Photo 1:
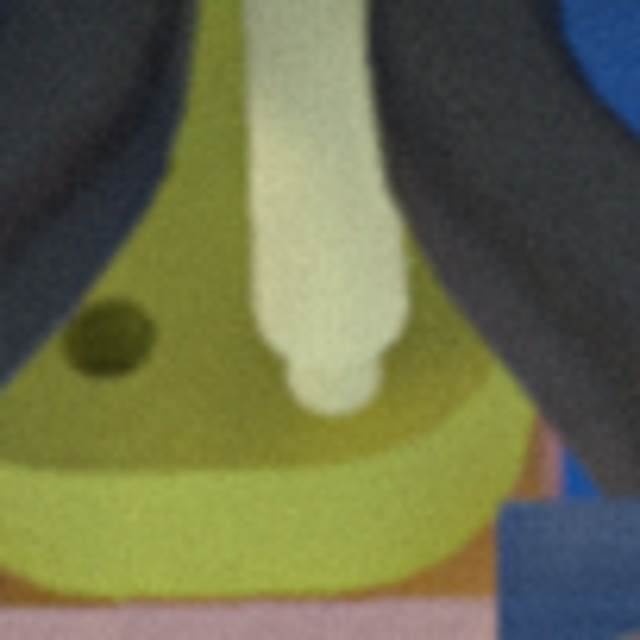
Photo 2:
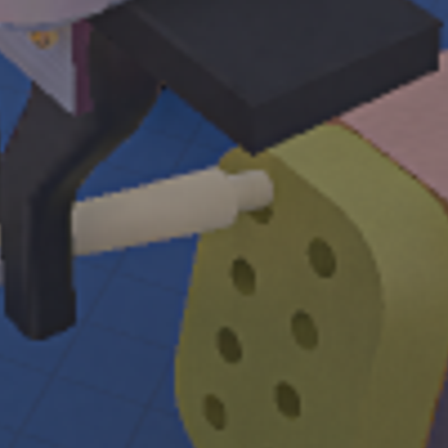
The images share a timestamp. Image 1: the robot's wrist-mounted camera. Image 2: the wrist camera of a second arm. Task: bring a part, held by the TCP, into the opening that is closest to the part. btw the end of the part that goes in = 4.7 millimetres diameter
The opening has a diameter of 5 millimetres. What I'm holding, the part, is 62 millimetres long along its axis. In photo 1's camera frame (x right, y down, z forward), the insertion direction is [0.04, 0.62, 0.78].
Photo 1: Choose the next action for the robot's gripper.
Swing the part's tail end 4° to the left, pivoting on its tip. Shift the part 0.7 mm to the right and 2.7 mm further from the camera. Then guide it straight in.
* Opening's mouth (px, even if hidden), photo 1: (341, 332)
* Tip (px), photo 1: (334, 375)
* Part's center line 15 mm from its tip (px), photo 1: (325, 204)
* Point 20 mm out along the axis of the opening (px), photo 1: (303, 95)
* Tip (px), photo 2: (262, 188)
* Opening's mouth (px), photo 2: (259, 205)
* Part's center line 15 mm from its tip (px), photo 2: (161, 210)
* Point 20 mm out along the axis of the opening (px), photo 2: (129, 242)
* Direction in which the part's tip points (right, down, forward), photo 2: [0.88, -0.15, 0.44]
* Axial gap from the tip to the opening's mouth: 0.3 mm
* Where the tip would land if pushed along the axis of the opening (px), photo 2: (264, 187)
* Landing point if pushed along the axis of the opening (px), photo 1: (335, 379)
